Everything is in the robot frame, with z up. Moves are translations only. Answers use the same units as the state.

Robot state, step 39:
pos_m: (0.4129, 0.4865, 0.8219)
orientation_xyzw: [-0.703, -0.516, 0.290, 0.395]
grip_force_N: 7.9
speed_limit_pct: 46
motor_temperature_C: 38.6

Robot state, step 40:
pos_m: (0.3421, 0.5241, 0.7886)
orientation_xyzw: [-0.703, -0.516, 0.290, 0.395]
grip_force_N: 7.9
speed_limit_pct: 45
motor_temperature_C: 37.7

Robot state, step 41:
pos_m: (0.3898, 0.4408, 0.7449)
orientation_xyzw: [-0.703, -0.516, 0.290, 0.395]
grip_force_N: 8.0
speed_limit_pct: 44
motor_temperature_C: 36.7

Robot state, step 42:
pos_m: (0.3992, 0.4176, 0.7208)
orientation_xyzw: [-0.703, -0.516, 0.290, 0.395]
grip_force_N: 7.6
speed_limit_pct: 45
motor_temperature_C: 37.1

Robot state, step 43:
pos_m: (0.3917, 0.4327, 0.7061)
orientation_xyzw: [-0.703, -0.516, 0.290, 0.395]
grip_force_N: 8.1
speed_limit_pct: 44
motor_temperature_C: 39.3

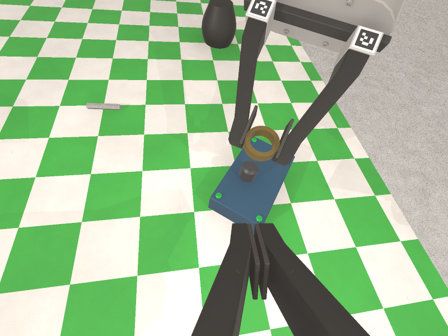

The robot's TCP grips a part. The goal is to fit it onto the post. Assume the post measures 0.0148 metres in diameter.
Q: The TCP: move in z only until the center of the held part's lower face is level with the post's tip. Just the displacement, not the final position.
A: (0.0000, 0.0000, -0.0306)
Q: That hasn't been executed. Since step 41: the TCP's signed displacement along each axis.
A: (0.0019, -0.0081, -0.0388)
